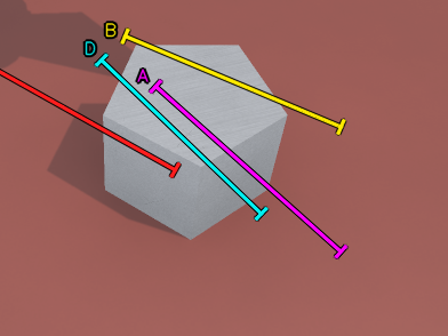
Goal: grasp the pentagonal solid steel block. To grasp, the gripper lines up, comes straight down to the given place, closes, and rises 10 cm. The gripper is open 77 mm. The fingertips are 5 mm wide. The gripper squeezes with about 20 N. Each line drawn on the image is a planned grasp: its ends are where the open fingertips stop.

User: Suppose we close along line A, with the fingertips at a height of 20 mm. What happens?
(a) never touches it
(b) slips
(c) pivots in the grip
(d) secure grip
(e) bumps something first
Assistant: e
